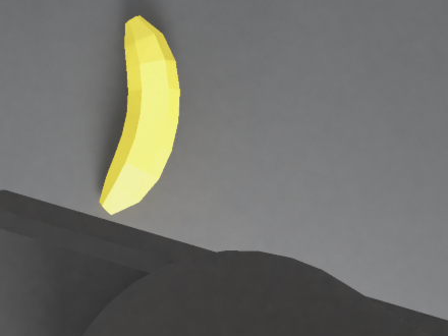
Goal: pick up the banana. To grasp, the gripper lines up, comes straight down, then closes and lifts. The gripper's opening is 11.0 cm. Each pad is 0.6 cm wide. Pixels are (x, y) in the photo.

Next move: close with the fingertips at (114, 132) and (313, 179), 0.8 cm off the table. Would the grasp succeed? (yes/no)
yes
